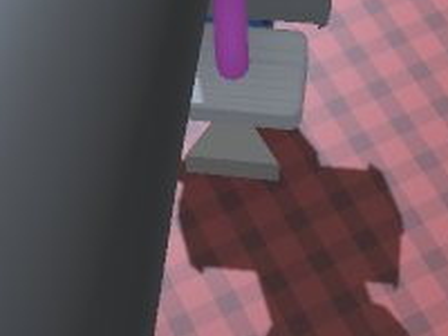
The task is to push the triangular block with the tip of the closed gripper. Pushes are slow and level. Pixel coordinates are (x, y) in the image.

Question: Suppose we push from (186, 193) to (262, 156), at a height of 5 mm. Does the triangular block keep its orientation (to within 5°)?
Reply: No.
